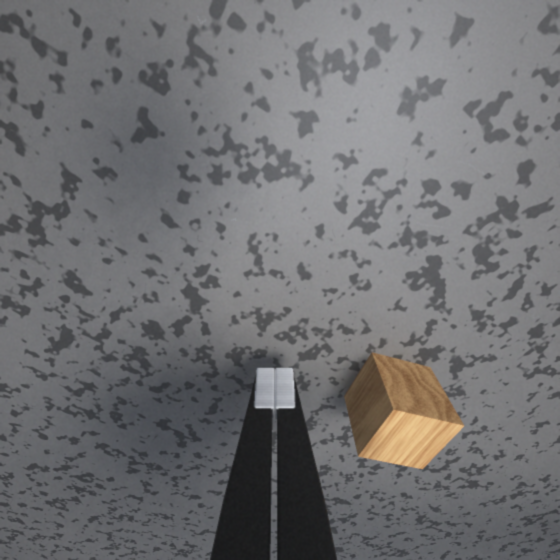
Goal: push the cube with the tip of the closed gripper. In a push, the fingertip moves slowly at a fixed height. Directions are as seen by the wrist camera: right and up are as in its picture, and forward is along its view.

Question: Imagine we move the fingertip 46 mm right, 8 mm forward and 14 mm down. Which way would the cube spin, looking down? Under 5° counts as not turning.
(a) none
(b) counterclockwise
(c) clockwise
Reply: a
